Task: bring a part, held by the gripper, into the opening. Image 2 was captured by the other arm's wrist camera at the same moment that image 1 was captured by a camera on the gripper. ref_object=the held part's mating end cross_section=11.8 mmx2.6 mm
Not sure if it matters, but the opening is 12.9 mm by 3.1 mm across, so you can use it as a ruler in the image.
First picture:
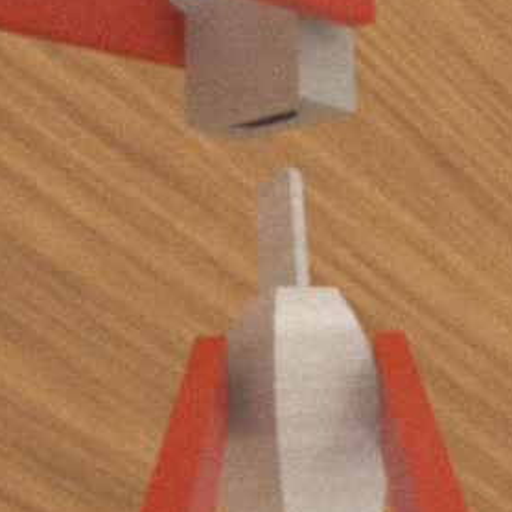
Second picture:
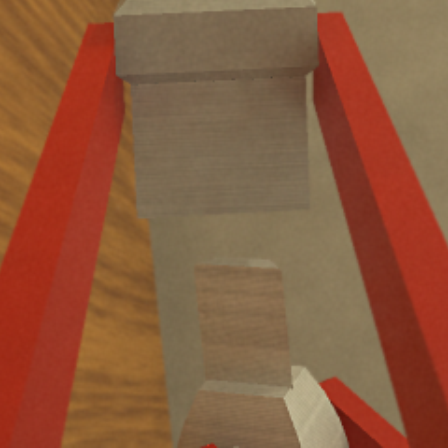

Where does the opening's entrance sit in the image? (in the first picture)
(268, 120)
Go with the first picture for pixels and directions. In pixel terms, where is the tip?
(280, 179)
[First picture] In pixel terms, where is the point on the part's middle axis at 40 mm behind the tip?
(301, 492)
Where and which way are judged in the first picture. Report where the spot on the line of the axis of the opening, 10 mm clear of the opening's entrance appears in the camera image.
(270, 194)
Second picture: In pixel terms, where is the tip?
(240, 262)
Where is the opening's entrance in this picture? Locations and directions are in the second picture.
(223, 199)
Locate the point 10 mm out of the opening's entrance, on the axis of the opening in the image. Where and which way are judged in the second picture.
(226, 276)
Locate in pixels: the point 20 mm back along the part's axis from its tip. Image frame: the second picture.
(255, 413)
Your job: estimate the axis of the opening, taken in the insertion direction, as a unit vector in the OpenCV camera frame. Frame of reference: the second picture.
[-0.04, -0.99, -0.10]
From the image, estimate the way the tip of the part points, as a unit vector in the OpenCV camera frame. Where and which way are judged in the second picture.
[-0.09, -0.99, -0.11]
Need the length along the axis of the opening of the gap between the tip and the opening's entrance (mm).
8.2 mm
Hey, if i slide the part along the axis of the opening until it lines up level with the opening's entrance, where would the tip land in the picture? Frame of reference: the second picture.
(238, 198)
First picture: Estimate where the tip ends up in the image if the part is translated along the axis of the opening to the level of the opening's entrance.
(279, 118)
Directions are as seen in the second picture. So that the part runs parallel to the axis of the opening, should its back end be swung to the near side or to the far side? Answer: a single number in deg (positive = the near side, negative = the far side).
0.4
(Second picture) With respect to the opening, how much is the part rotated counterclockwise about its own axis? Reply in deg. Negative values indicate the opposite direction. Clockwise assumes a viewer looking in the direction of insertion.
23.2
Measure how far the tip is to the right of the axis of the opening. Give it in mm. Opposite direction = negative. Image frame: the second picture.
1.8
